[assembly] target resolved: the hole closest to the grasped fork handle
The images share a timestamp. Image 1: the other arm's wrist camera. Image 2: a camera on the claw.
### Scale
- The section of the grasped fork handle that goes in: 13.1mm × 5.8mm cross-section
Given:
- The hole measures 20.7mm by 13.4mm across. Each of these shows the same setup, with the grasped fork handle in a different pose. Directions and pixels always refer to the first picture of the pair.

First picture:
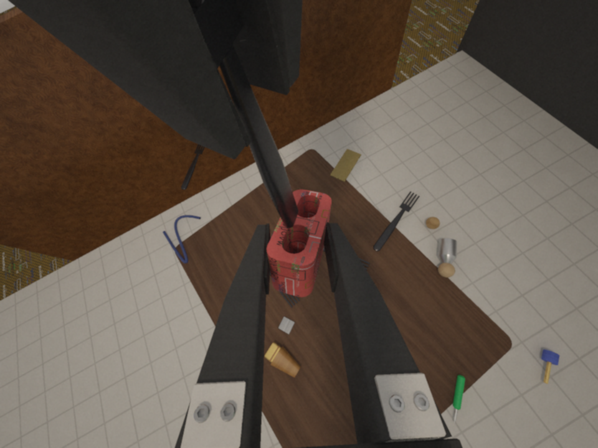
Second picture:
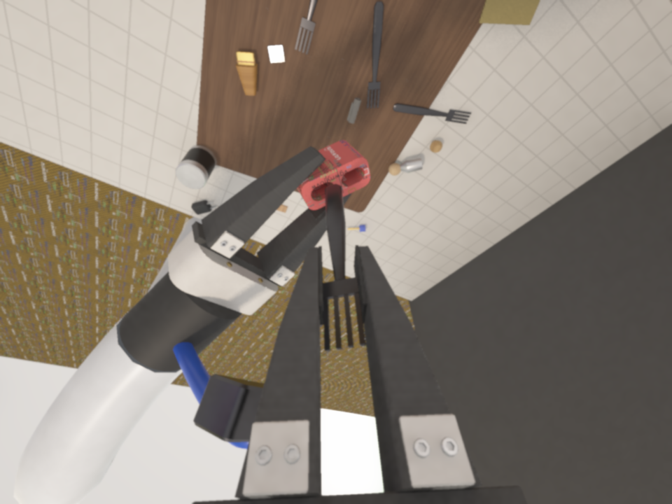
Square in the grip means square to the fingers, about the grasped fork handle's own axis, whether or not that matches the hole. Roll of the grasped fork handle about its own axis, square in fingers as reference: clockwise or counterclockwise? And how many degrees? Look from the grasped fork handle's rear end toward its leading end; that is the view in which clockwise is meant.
Counterclockwise, 13°
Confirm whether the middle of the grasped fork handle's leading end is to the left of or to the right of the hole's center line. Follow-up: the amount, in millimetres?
Left, 1.7 mm
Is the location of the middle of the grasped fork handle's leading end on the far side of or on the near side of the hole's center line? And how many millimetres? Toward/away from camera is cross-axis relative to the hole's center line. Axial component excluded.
Far side, 8.8 mm
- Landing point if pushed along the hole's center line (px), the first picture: (292, 226)
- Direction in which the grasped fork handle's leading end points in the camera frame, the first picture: [0.15, 0.40, 0.90]

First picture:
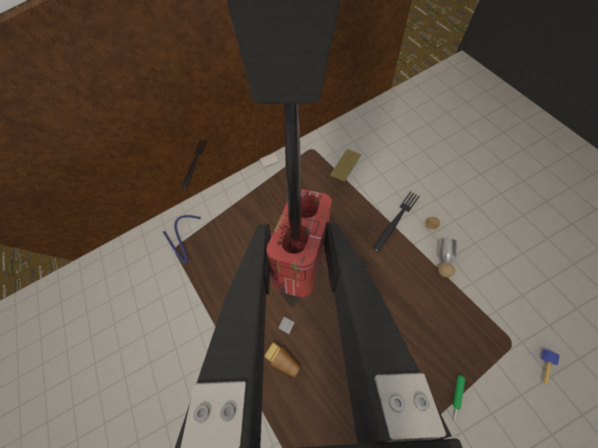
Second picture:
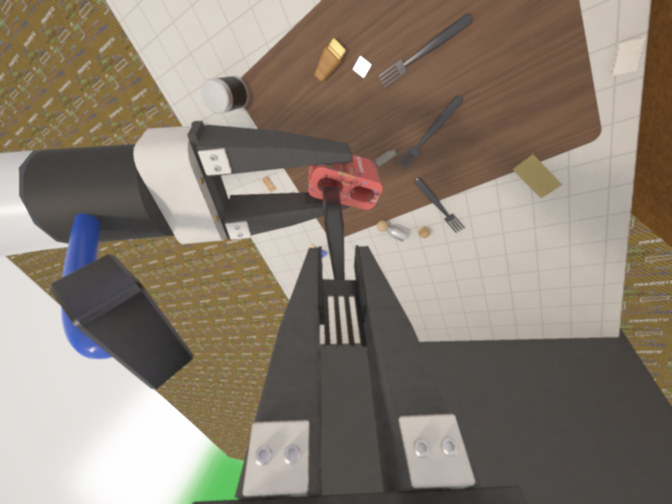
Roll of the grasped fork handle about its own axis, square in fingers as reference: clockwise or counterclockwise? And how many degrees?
Clockwise, 6°
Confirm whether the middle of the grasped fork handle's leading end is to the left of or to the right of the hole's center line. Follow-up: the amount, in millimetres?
0.0 mm
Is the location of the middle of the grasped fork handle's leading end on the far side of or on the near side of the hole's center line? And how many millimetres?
Far side, 0.1 mm
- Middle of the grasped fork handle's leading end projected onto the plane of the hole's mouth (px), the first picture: (295, 238)
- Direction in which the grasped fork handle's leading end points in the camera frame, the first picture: [0.02, 0.67, 0.74]

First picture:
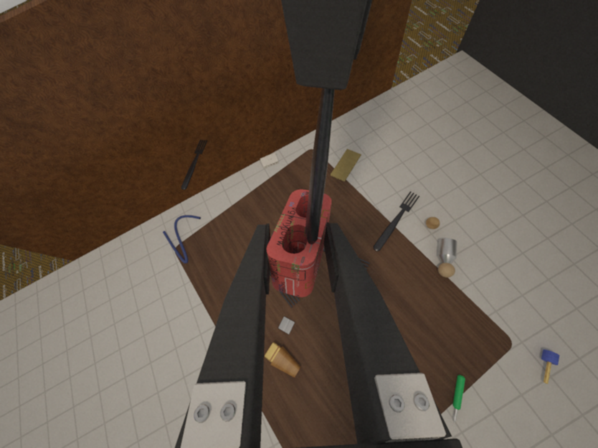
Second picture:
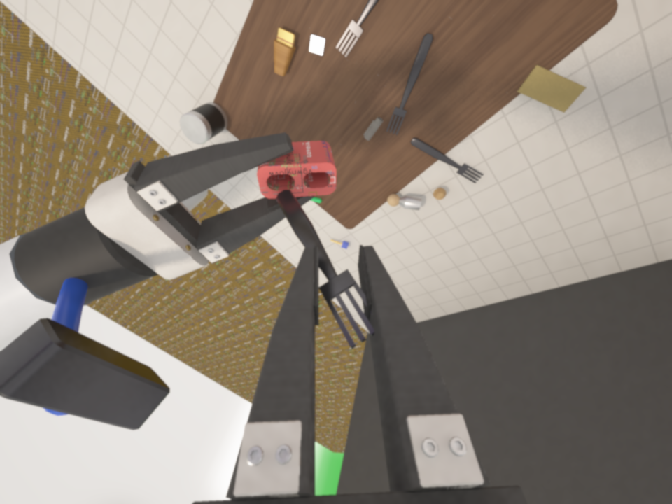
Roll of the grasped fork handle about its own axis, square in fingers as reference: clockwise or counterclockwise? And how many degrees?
Counterclockwise, 22°
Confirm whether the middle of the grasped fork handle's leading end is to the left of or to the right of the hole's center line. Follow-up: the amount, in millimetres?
Right, 8.1 mm
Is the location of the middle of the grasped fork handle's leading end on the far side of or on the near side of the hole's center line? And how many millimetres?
Near side, 2.0 mm
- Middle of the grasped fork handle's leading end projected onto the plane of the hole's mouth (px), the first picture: (310, 241)
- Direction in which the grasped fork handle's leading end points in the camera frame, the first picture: [-0.06, 0.85, 0.52]

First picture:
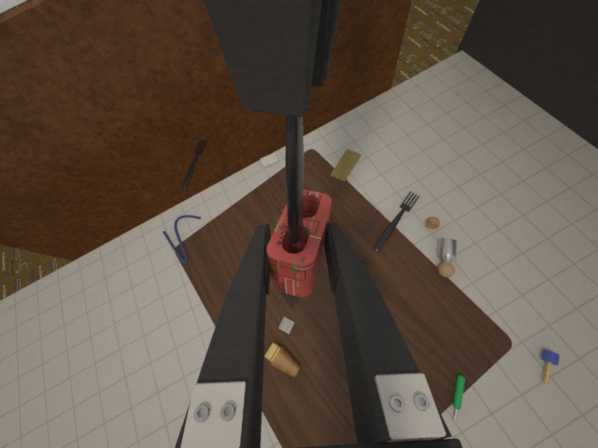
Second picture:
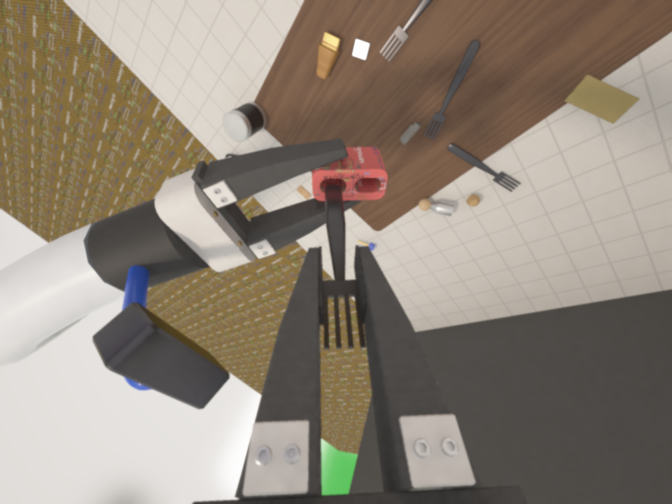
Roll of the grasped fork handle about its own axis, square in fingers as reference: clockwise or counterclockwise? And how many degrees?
0°
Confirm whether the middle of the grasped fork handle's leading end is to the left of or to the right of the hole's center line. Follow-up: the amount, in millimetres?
0.0 mm
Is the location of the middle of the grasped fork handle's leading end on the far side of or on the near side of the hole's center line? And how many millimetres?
0.0 mm
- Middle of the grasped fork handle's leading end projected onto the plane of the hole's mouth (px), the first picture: (295, 238)
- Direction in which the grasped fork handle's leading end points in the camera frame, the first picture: [0.01, 0.66, 0.75]

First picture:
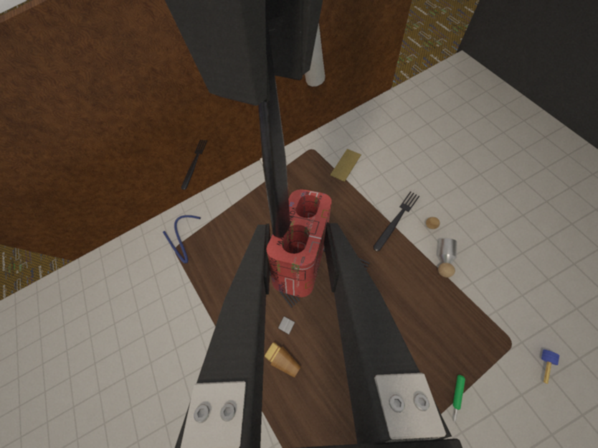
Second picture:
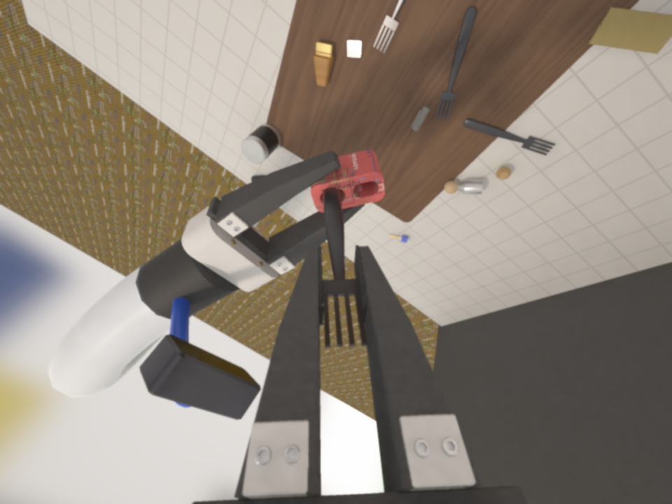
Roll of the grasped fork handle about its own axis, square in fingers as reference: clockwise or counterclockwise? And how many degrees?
0°
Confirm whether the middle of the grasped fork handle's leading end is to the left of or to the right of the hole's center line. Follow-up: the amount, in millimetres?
Left, 7.4 mm
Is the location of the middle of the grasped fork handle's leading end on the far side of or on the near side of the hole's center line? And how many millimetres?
Far side, 3.1 mm
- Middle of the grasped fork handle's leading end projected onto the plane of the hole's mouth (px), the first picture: (282, 234)
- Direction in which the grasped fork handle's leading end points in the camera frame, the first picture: [0.03, 0.68, 0.73]

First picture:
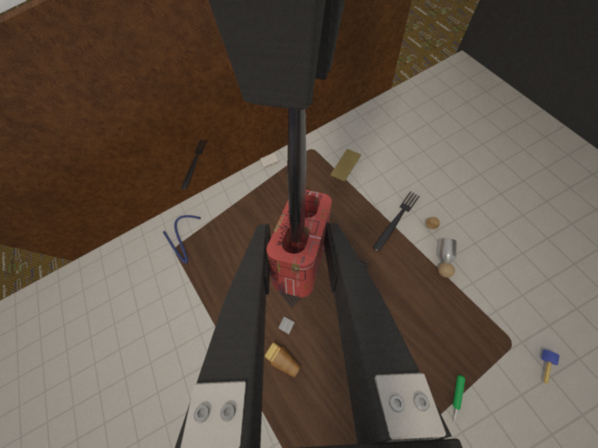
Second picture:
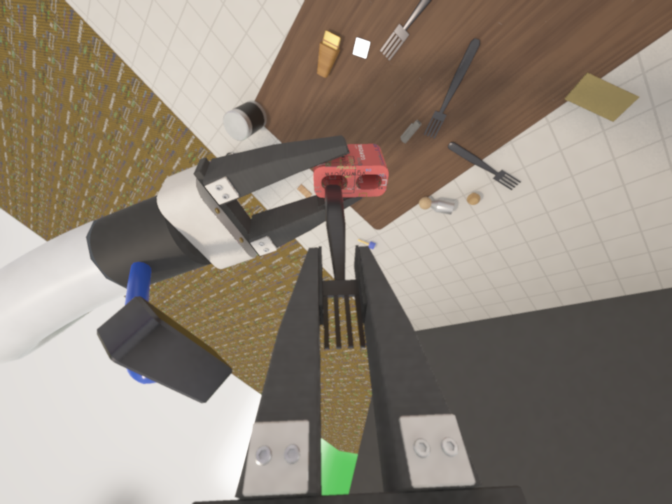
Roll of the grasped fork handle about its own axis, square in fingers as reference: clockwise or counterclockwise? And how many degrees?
0°
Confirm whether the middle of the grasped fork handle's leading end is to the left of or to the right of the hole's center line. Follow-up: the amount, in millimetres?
Right, 0.9 mm
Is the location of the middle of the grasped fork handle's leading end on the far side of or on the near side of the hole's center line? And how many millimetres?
Near side, 1.5 mm
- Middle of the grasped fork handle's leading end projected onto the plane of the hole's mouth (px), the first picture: (297, 240)
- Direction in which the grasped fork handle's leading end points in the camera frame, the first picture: [0.01, 0.66, 0.75]
